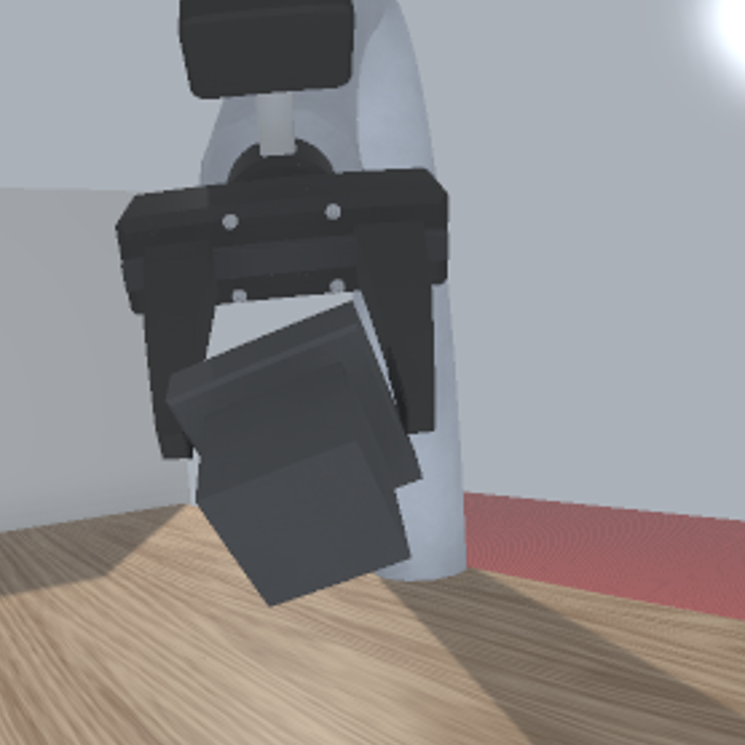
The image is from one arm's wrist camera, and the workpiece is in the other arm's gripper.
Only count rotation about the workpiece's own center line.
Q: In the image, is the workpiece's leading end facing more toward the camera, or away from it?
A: Toward
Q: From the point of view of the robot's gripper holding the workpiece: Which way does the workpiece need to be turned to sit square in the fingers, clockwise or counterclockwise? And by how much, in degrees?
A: Counterclockwise, 18°
